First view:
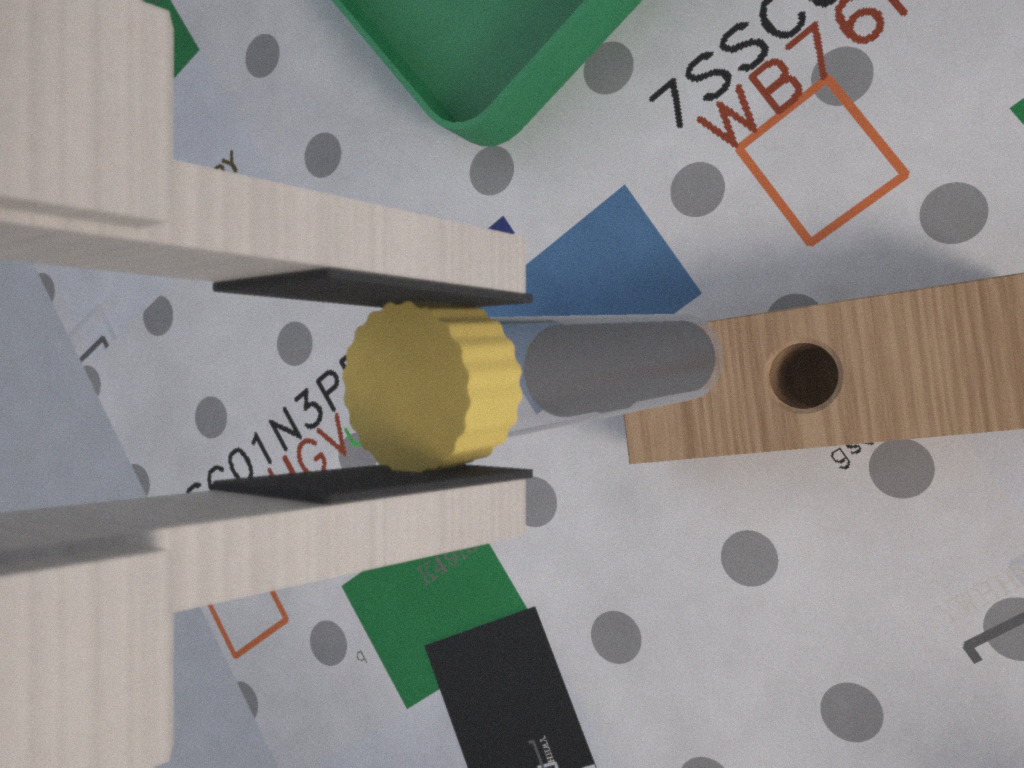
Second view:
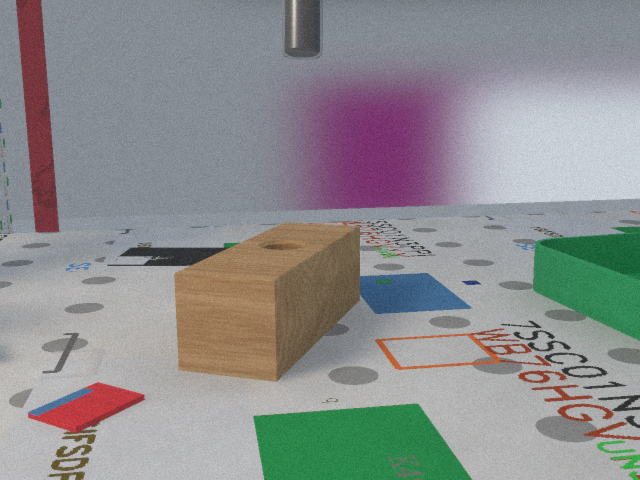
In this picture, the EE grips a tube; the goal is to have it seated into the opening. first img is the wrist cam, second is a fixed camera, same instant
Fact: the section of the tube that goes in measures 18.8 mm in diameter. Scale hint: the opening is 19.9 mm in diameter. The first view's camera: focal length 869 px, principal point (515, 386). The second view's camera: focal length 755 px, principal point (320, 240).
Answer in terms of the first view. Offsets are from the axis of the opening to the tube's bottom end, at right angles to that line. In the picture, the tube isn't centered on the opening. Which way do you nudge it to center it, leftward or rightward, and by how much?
Rightward, 15.3 mm
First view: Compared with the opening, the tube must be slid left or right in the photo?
Right
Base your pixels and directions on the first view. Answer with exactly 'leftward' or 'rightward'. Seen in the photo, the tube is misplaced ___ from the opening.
leftward
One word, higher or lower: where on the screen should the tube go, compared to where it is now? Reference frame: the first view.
lower
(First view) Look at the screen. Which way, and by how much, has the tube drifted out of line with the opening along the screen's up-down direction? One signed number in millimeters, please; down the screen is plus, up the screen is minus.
-3.2 mm
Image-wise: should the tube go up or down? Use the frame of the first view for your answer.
Down
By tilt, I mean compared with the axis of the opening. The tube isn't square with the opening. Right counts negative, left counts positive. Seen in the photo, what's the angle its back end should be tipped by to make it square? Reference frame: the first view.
-11.5°
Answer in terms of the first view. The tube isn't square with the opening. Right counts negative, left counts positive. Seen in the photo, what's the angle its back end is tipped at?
11.5°
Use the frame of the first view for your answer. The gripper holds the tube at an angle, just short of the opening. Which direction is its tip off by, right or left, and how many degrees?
Right, 11.5 degrees
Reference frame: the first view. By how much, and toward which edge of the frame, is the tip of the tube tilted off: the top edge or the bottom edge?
4.3° toward the top edge
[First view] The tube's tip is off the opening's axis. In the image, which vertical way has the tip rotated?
Up
